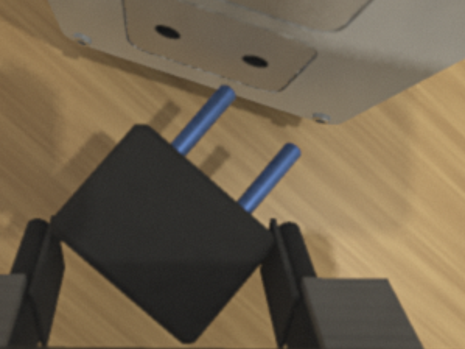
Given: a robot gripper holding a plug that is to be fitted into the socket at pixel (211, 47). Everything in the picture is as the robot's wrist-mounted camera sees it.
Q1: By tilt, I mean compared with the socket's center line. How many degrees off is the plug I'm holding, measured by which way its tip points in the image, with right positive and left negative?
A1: 23°
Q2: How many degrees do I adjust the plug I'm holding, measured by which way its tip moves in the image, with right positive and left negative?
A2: -23°
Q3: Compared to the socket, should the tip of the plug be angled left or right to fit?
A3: Left.
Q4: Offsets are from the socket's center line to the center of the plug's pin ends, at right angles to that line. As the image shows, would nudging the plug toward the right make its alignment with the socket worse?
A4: Yes
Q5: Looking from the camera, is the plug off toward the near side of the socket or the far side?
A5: Far side
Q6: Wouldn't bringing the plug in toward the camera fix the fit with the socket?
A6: Yes
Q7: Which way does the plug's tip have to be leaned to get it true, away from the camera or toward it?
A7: Toward
